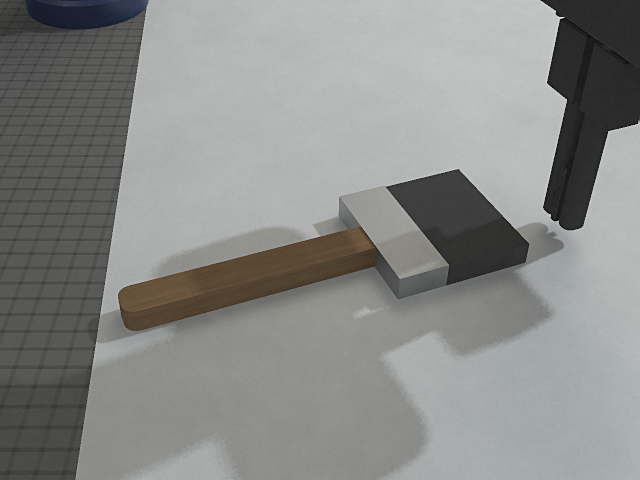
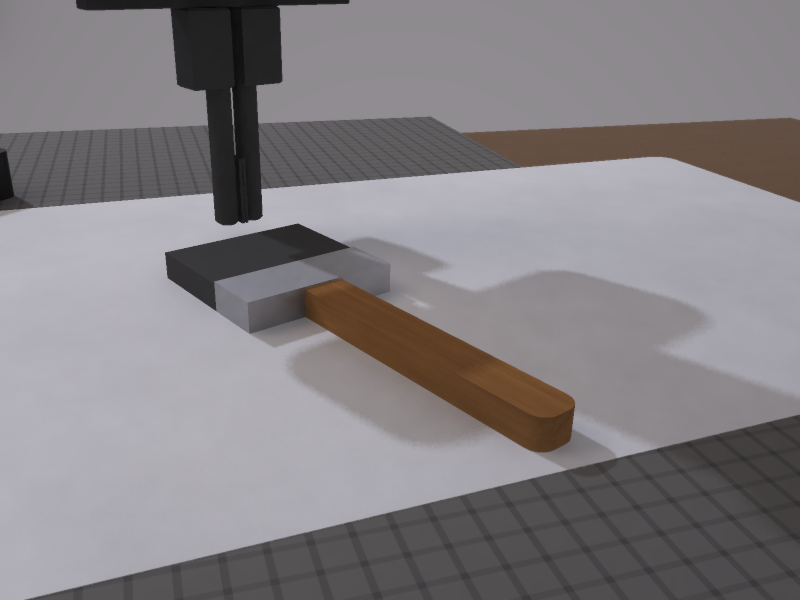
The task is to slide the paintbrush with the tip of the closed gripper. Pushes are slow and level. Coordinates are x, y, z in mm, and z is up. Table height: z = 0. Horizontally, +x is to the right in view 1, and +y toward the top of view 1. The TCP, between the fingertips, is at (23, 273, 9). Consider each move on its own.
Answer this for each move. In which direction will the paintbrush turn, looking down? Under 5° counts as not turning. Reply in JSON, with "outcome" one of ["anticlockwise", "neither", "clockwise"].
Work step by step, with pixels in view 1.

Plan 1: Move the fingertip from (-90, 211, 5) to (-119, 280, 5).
Center of mass: (371, 244)
Path: (345, 303) to (286, 211)
Looking along the push, its line passes 28 mm left of the center of mass.
Pushing on the left turns it clockwise.
Answer: {"outcome": "clockwise"}

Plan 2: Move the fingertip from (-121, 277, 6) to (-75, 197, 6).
Center of mass: (371, 244)
Path: (282, 212) to (380, 322)
Looking along the push, its line passes 26 mm right of the center of mass.
Pushing on the right turns it counterclockwise.
Answer: {"outcome": "anticlockwise"}

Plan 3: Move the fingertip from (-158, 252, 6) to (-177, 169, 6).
Center of mass: (371, 244)
Path: (207, 242) to (141, 367)
Looking along the push, its line passes 79 mm right of the center of mass.
Pushing on the right turns it counterclockwise.
Answer: {"outcome": "anticlockwise"}

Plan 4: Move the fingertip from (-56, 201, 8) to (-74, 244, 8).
Center of mass: (371, 244)
Path: (421, 314) to (376, 252)
Looking along the push, its line passes 1 mm left of the center of mass.
That leaves almost no lever to turn it.
Answer: {"outcome": "neither"}

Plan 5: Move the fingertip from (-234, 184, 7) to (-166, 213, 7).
Center of mass: (371, 244)
Path: (13, 338) to (180, 294)
Looking along the push, its line passes 1 mm right of the center of mass.
That leaves almost no lever to turn it.
Answer: {"outcome": "neither"}

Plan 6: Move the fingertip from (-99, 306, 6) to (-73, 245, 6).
Center of mass: (371, 244)
Path: (324, 180) to (378, 253)
Looking along the push, its line passes 1 mm left of the center of mass.
That leaves almost no lever to turn it.
Answer: {"outcome": "neither"}

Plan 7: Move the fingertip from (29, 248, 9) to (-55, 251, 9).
Center of mass: (371, 244)
Path: (586, 248) to (415, 242)
The line of the push goes through the center of mass.
That leaves almost no lever to turn it.
Answer: {"outcome": "neither"}
